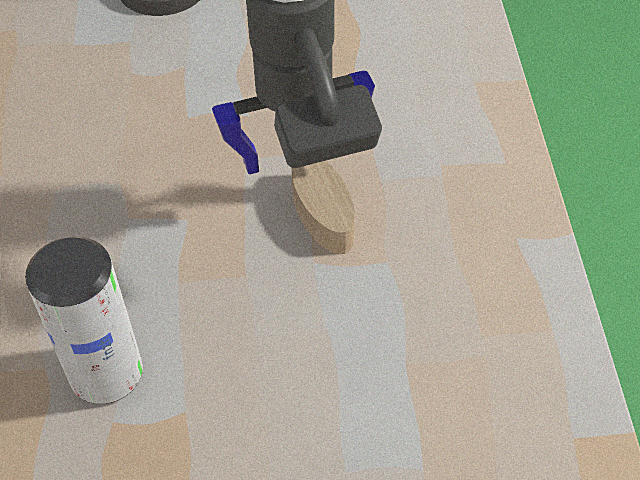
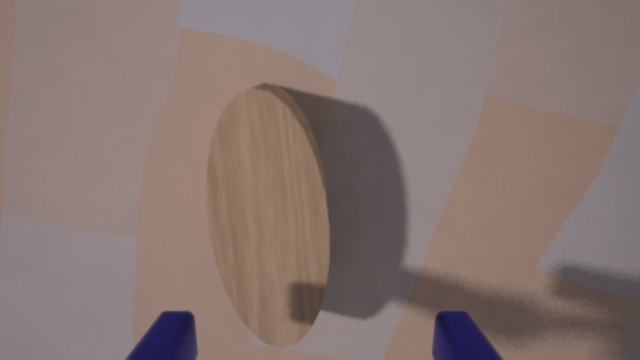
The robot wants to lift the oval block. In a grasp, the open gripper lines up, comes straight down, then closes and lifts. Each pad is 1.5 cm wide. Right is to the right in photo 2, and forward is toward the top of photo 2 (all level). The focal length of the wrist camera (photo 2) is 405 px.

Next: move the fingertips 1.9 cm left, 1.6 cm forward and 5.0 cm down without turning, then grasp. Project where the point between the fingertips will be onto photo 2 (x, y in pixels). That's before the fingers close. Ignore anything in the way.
(264, 213)

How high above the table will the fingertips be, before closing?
0.7 cm

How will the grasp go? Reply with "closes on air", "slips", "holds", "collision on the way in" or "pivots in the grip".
holds

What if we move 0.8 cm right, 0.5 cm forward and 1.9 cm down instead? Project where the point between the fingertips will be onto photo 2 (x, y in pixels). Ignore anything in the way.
(340, 280)

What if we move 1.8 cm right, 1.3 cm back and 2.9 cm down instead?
(367, 313)

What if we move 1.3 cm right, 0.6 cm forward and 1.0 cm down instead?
(358, 296)

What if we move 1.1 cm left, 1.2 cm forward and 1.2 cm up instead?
(267, 325)

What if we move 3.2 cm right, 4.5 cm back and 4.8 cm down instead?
(393, 351)

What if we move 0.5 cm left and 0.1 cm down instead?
(295, 333)
